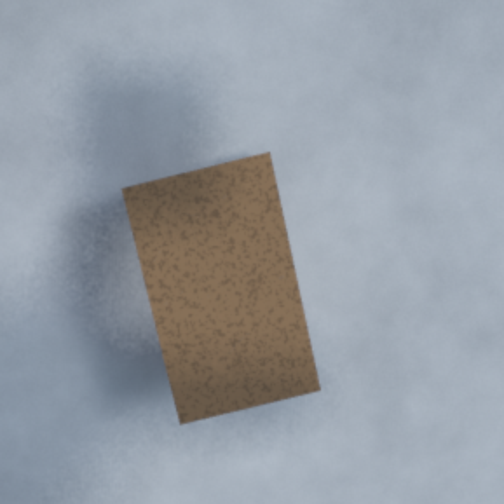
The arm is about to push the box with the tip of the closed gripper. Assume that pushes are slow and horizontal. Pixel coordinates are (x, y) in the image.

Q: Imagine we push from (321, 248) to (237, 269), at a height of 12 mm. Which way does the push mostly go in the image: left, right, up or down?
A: left

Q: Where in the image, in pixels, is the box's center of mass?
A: (213, 282)

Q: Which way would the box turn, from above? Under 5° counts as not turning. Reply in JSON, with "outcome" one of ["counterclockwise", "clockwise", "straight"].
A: {"outcome": "straight"}
